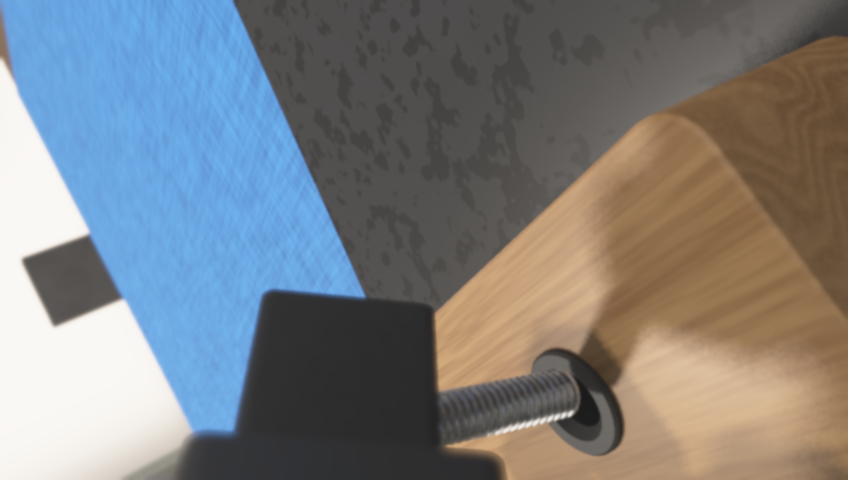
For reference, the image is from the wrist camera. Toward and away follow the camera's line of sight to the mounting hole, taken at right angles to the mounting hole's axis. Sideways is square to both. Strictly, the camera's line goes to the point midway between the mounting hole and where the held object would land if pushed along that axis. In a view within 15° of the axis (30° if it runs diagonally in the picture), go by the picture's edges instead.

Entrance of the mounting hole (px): (570, 405)

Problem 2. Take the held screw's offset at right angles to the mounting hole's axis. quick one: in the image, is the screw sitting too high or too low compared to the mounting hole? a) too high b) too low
a

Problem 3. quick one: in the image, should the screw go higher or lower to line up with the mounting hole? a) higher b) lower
b

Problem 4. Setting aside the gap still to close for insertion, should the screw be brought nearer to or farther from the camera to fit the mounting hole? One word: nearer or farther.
farther

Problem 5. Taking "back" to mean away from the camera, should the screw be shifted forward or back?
back
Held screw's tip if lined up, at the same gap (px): (555, 416)
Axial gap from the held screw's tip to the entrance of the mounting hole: 3 mm
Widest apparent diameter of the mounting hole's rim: 61 px
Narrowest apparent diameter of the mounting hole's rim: 33 px
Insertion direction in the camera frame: [0.78, -0.36, 0.51]
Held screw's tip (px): (563, 392)
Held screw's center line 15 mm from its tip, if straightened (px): (471, 455)
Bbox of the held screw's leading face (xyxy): [547, 368, 580, 416]
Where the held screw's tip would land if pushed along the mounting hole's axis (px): (579, 381)
